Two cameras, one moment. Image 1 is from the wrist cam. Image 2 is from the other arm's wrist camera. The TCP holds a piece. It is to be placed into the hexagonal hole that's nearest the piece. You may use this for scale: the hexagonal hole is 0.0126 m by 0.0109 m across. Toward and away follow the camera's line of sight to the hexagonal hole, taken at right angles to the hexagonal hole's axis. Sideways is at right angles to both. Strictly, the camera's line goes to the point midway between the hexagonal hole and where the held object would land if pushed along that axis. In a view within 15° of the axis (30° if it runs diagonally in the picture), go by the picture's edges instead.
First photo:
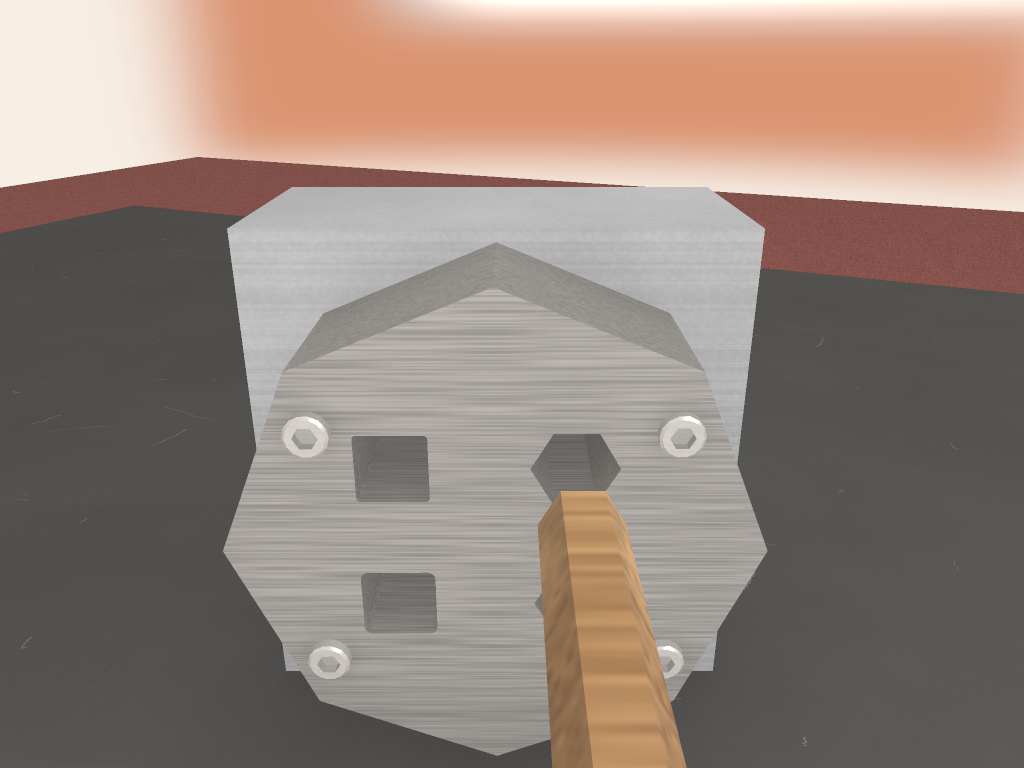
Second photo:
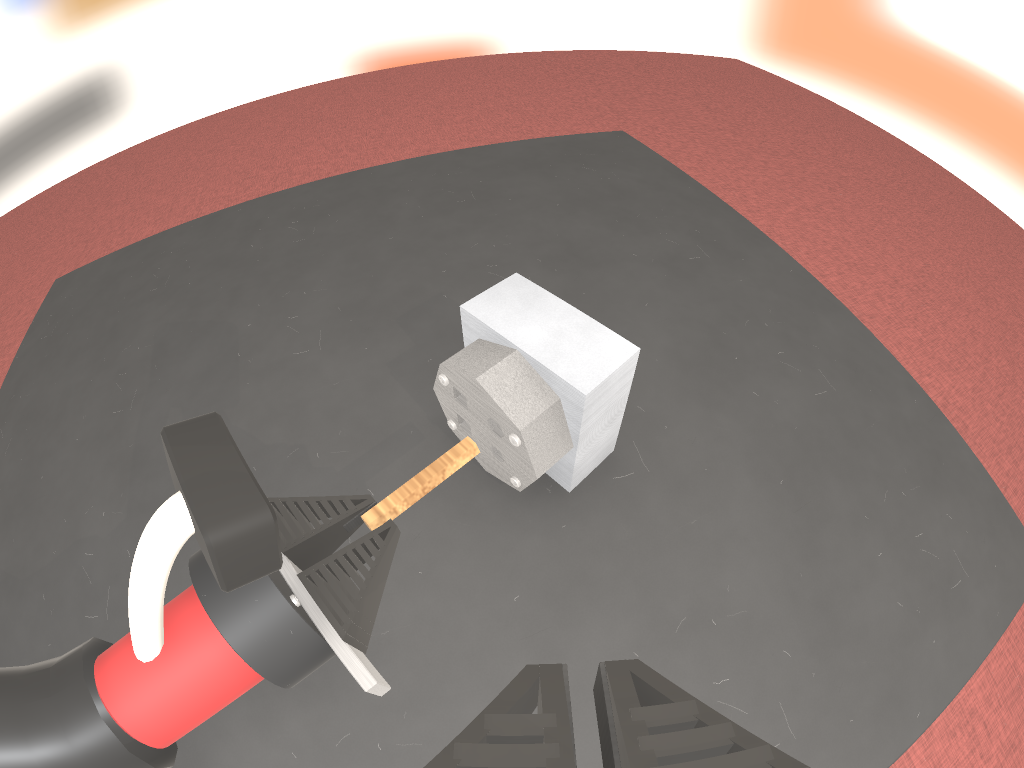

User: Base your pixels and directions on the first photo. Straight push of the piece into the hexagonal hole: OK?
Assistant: Yes. It's lined up and straight, so slide it straight in.
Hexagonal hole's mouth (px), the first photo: (575, 469)
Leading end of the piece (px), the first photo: (581, 524)
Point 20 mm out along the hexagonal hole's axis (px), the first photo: (588, 551)
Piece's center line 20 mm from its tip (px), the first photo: (598, 631)
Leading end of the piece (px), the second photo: (472, 445)
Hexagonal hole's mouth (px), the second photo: (495, 428)
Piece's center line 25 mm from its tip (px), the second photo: (430, 477)
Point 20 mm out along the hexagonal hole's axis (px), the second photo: (463, 453)
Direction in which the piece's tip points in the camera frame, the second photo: [0.72, -0.53, 0.46]
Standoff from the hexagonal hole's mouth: 14 mm
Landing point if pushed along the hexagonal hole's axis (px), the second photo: (494, 427)
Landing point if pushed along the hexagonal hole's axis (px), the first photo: (573, 469)
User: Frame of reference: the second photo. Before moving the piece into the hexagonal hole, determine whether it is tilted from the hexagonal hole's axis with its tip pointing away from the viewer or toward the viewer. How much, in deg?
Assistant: 1 degree away
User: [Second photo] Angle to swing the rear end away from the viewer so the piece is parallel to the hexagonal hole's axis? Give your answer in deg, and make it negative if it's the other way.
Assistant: +1
